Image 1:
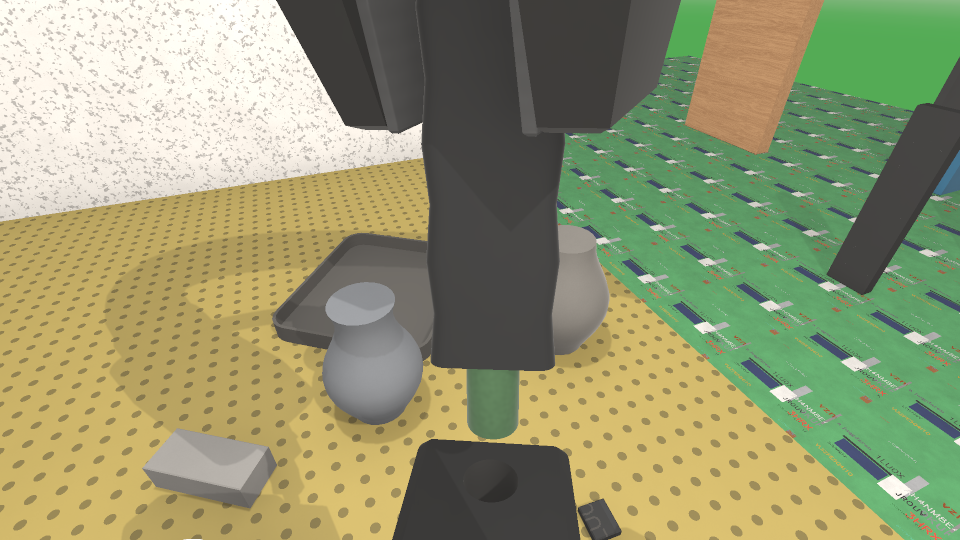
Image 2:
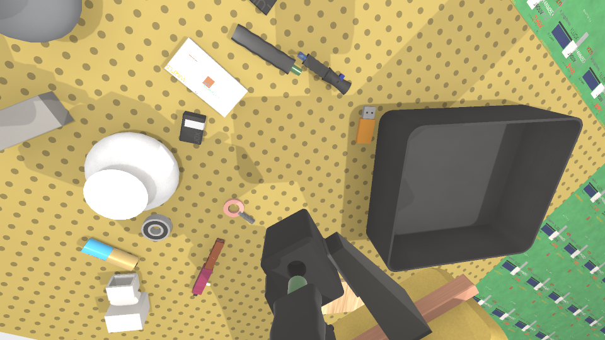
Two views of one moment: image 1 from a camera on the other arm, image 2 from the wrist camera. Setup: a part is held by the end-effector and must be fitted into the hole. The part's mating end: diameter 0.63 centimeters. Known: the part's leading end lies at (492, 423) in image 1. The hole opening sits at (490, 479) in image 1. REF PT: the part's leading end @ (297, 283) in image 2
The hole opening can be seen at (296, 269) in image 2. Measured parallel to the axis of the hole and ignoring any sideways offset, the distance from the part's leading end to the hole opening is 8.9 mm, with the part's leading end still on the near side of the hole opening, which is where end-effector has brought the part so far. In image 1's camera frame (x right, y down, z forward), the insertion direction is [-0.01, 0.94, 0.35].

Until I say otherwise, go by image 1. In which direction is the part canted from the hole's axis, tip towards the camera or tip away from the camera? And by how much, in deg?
Towards, 3°
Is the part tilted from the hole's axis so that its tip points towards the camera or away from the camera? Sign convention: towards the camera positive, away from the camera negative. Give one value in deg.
3
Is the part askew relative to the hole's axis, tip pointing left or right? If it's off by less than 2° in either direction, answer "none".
none
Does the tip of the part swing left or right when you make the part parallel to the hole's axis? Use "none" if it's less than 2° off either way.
none
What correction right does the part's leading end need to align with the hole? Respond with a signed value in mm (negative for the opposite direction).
0
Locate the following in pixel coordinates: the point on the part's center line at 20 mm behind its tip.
(493, 269)
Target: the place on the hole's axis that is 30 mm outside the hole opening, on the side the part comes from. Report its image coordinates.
(494, 263)
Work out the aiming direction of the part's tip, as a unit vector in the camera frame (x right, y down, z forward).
[0.01, 0.96, 0.29]
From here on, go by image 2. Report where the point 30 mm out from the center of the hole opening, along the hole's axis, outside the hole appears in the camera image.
(300, 331)
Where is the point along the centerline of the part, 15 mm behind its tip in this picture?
(297, 313)
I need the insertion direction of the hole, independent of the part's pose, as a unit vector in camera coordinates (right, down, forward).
[-0.06, -0.20, 0.98]
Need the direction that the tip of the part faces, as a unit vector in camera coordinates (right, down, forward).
[-0.01, -0.16, 0.99]
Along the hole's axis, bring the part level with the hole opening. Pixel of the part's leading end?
(296, 269)
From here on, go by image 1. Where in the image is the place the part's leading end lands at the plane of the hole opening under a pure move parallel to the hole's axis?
(491, 479)
